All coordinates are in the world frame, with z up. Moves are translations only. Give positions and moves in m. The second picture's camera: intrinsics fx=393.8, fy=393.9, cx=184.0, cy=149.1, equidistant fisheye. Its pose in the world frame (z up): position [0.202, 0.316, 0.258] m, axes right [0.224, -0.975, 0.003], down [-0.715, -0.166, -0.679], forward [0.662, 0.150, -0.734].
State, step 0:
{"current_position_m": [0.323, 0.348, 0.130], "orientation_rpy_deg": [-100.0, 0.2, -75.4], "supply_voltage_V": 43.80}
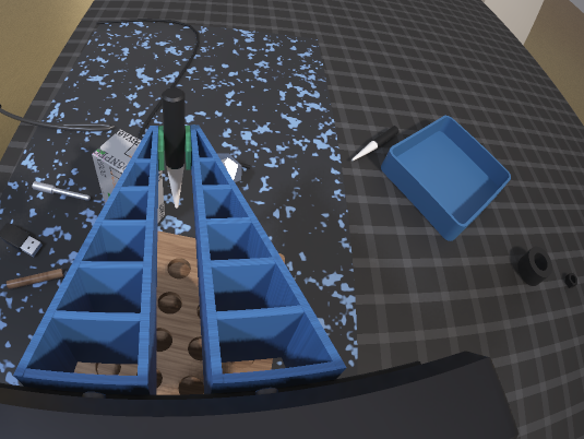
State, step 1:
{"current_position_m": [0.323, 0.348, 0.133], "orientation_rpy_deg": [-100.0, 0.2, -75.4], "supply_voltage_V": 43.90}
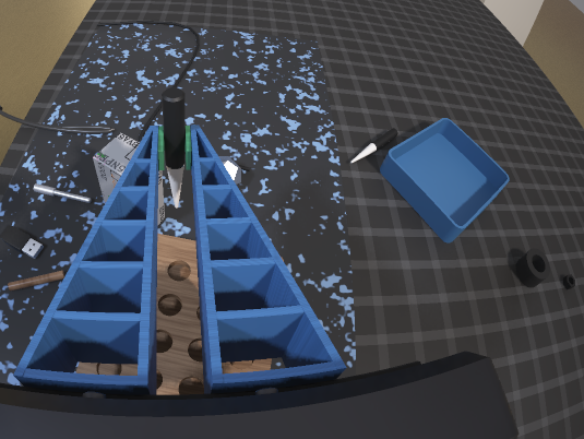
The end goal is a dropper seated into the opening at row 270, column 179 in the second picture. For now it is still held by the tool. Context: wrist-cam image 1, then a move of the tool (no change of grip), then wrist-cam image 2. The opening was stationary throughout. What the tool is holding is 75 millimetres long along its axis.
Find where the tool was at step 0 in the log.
[0.323, 0.348, 0.130]
